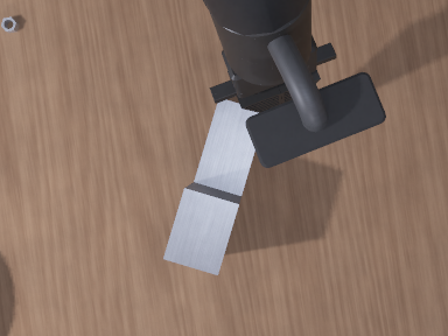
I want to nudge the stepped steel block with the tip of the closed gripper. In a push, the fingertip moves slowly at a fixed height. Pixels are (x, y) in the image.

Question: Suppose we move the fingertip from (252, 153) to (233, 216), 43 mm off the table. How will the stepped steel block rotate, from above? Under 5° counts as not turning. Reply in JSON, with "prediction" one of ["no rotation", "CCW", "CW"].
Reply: {"prediction": "CW"}
